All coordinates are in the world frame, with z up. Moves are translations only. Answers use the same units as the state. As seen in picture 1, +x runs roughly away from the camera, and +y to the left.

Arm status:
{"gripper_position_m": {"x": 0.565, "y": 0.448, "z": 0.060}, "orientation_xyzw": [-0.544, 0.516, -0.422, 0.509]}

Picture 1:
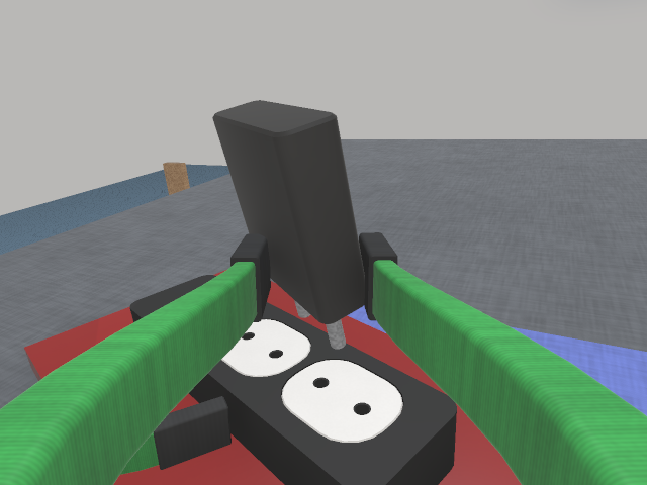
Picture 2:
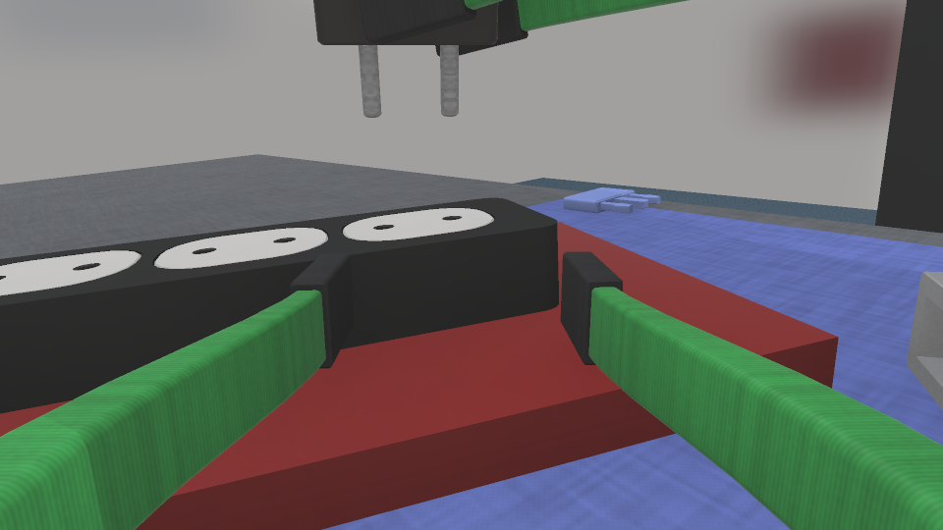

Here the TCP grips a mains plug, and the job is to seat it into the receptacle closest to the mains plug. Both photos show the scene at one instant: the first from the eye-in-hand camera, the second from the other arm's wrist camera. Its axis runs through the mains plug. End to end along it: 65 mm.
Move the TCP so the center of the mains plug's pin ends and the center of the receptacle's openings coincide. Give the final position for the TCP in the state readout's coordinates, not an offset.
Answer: {"x": 0.569, "y": 0.444, "z": 0.032}
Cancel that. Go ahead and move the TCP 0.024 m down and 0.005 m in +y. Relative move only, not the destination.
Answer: {"x": 0.000, "y": 0.005, "z": -0.024}
